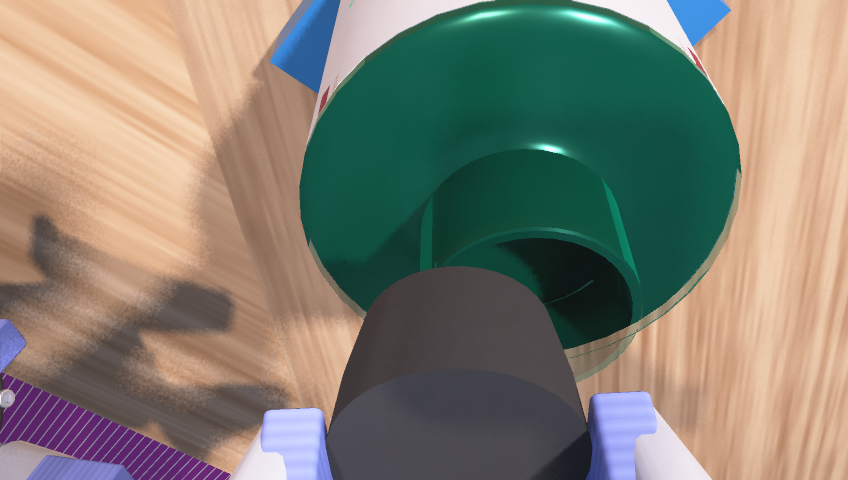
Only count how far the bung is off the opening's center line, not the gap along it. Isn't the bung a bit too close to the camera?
Yes

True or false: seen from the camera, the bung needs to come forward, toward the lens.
False

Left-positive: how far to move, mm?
-11.7 mm

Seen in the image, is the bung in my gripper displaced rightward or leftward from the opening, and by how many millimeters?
Leftward, 11.7 mm
